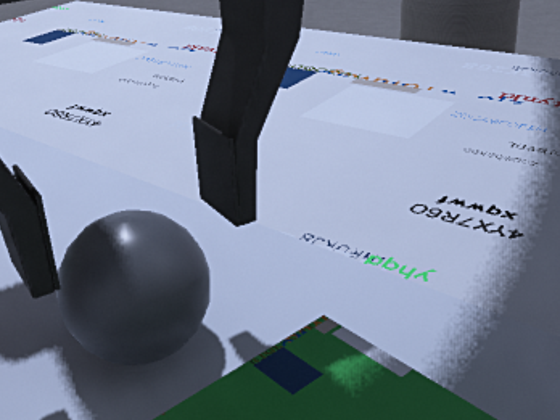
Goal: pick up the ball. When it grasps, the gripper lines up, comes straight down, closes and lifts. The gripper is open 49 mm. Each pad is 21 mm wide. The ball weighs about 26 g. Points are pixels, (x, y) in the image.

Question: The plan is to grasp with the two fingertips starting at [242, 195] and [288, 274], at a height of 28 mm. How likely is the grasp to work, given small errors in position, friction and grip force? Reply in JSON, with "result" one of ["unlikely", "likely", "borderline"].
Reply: {"result": "unlikely"}
